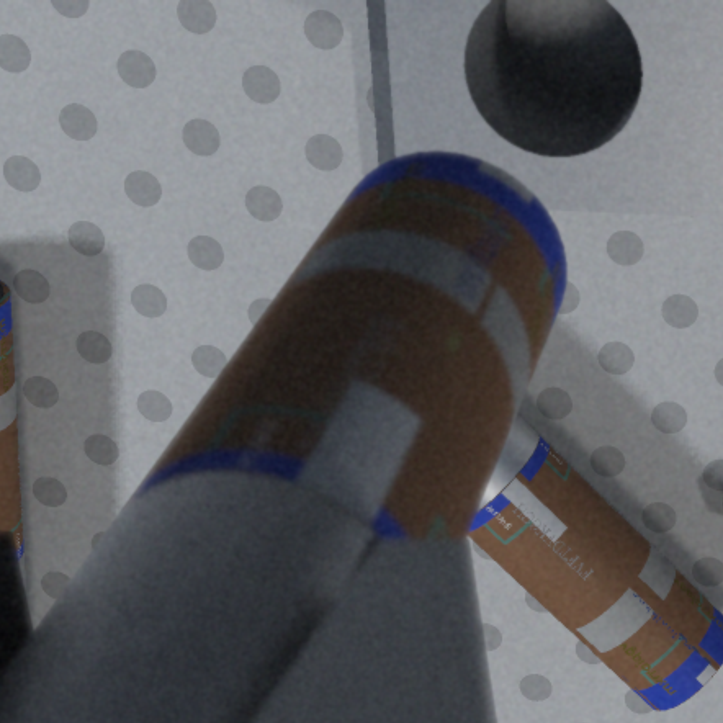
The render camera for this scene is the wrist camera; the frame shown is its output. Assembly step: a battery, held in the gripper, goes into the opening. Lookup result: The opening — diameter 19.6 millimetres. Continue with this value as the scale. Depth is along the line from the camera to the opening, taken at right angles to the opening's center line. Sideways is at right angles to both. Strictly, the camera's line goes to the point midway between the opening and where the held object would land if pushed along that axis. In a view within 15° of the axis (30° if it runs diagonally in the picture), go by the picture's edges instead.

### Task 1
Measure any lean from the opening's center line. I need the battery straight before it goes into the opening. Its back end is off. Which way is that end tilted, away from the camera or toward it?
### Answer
Away from the camera.

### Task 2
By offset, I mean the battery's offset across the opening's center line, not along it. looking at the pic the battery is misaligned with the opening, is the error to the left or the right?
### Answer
to the right

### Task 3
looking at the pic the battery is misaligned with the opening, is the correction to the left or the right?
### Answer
to the left

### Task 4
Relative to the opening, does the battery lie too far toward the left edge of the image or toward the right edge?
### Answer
It lies too far toward the right edge.
